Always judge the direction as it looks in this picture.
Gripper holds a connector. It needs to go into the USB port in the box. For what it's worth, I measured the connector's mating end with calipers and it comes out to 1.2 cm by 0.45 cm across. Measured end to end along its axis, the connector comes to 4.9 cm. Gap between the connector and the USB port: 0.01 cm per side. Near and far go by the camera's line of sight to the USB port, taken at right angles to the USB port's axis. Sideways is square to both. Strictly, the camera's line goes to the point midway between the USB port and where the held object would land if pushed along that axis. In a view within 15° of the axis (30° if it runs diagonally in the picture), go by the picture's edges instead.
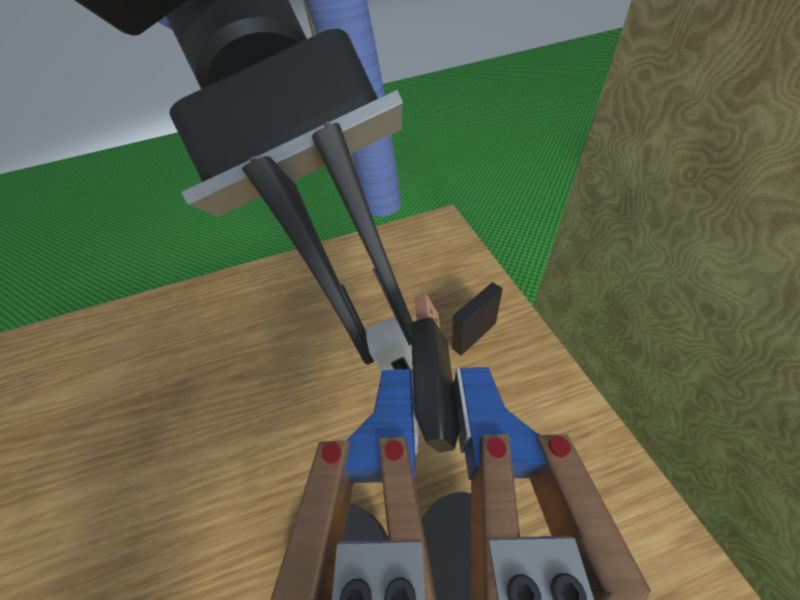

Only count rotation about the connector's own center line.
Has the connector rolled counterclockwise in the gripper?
yes
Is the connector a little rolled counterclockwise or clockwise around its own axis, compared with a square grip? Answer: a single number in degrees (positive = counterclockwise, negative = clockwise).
23.4
